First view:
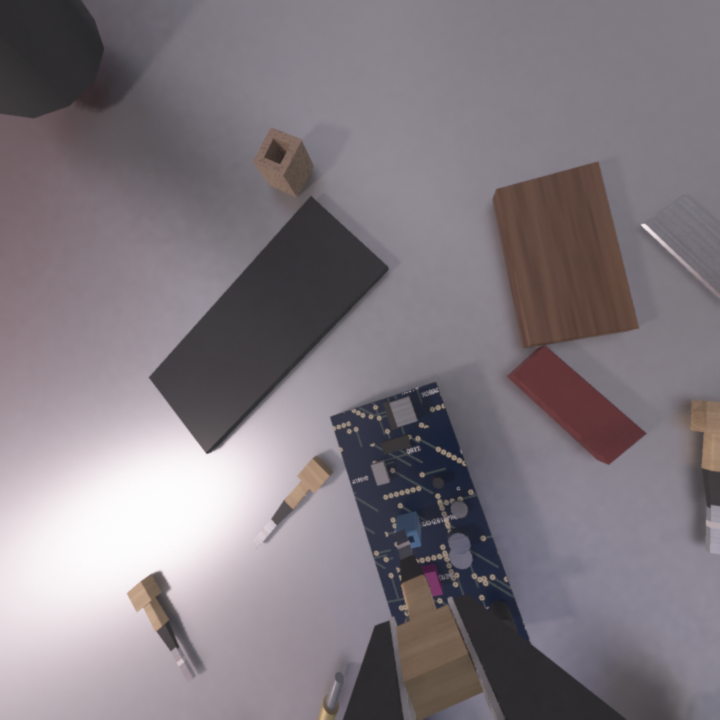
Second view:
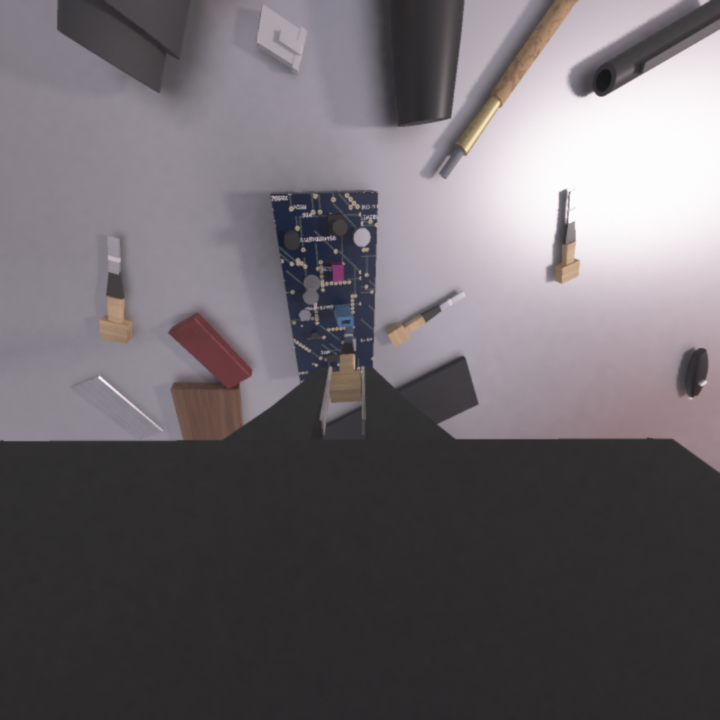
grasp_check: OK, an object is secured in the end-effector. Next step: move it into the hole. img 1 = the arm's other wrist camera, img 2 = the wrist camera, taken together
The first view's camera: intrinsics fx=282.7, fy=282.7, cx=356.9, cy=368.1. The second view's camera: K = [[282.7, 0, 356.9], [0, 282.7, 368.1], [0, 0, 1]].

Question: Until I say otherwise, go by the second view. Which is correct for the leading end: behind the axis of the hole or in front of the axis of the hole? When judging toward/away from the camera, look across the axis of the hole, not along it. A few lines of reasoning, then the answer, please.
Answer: The second view: leading end at (349, 327), hole at (345, 322)
The first view: leading end at (400, 533), hole at (407, 540)
Let g be the gap along the axis, d the offset away from the second view's camera, and s the offset to the right in the second view
s ≈ 0.6 mm
In the second view it looks 3.0 mm out along the axis: 0.46 g + 0.89 d = 3.0
In the first view it looks -1.5 mm out along the axis: 0.46 g - 0.68 d + 0.57 s = -1.5
Solving: g = 0.6 mm, d = 3.1 mm
=> Behind
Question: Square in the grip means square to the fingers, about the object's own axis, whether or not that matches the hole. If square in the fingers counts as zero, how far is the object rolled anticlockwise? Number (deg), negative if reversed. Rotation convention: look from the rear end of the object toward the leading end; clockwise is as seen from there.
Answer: +4
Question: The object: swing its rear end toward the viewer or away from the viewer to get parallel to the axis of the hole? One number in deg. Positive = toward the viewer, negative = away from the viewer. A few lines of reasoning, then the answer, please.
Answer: Leading end at (349, 327)
50 mm back along its center line: (345, 395)
If it were straight, that would be at (374, 393)
The difference has a component of 6.5 px toward the viewer
At about 2.19 px/mm, that's 6.5 / 2.19 = 3.0 mm
Its rear end leans asin(3.0 / 50) = 3° that way, so its leading end points away from the viewer
=> -3
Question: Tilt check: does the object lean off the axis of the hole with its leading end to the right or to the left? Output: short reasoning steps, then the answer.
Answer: Leading end at (349, 327)
50 mm back along its center line: (345, 395)
If it were straight, that would be at (374, 393)
The difference has a component of 27.4 px to the left
At about 2.93 px/mm, that's 27.4 / 2.93 = 9.4 mm
Its rear end leans asin(9.4 / 50) = 11° that way, so its leading end points to the right
=> Right
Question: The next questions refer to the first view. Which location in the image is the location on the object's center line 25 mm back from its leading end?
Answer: (413, 581)
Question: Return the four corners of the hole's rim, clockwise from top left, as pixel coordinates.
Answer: (400, 538), (412, 535), (415, 542), (402, 544)
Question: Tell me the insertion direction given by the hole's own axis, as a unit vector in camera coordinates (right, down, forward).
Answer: [0.21, 0.06, 0.98]
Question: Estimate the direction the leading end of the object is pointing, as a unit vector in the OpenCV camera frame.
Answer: [0.02, 0.12, 0.99]
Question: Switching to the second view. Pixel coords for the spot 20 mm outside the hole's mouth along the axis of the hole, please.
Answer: (353, 342)
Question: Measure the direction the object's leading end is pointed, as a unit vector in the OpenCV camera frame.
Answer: [0.00, -0.58, 0.82]
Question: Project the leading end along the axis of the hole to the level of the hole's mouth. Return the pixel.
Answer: (349, 326)
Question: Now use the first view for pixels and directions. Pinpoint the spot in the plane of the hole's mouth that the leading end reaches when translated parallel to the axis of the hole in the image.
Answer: (400, 532)
